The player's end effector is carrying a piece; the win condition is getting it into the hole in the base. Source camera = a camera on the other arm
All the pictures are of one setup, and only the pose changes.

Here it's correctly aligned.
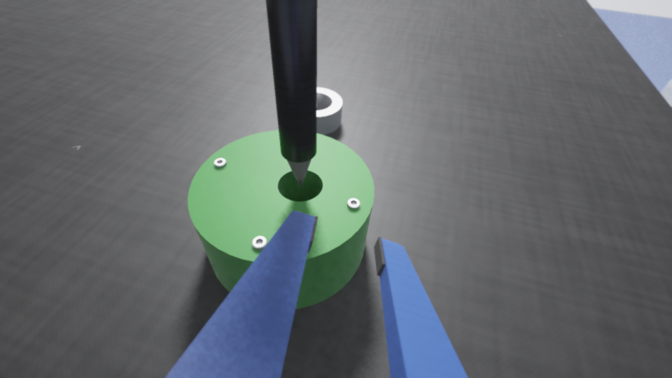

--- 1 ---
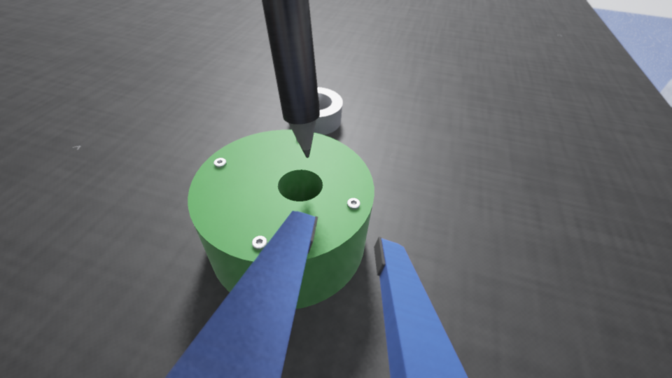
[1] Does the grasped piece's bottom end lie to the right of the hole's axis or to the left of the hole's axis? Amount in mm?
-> Right, 3.6 mm

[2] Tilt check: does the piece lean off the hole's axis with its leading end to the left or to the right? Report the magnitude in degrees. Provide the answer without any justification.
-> Right, 5°

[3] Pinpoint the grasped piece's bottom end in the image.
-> (307, 157)

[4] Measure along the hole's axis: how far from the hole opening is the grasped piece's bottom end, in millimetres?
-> 13.7 mm

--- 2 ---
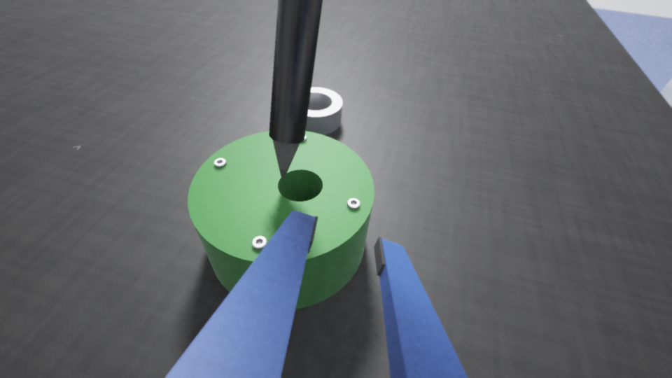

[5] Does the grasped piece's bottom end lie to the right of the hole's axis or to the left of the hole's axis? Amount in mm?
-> Left, 7.5 mm

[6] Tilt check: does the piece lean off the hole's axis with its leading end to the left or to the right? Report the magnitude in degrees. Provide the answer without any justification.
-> Left, 9°

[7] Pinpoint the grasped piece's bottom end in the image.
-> (282, 177)

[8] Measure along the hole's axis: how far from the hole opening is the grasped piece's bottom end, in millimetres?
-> 4.4 mm
